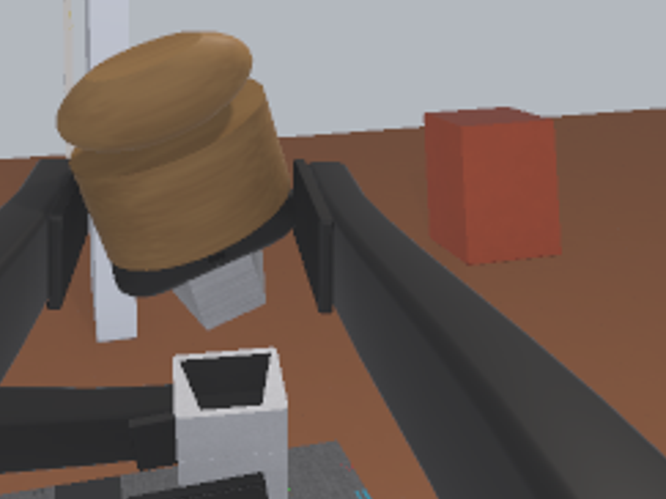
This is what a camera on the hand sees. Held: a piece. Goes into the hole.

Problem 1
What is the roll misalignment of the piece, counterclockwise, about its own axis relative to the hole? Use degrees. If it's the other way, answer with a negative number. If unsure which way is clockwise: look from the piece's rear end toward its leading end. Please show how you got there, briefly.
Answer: Across its leading end, its midline runs from [184, 315] to [270, 276]
Matched to the hole, that would run from [183, 308] to [272, 283]
So it's rolled about 11° counterclockwise
=> 11

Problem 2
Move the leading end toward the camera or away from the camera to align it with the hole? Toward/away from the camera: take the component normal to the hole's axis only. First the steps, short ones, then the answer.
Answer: Leading end at [227, 295], hole at [228, 381]
Gap along the axis ≈ 27.5 mm
Pushed straight in, it lands at [231, 402]
Its miss has a component of 21.3 px toward the camera
Scale that way ≈ 4.29 px/mm
Offset = 21.3 / 4.29 = 5.0 mm
=> Away

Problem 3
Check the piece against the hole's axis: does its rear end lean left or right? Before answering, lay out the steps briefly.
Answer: Leading end at [227, 295]
50 mm back along its center line: [153, 82]
If it were straight, that would be at [221, 66]
The difference has a component of 67.4 px left
At about 5.71 px/mm, that's 67.4 / 5.71 = 11.8 mm
Its rear end leans asin(11.8 / 50) = 14° that way, so its leading end points right
=> Left

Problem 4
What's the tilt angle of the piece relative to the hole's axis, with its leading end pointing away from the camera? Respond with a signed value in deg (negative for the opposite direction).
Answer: 3
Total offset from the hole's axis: 5.0 mm
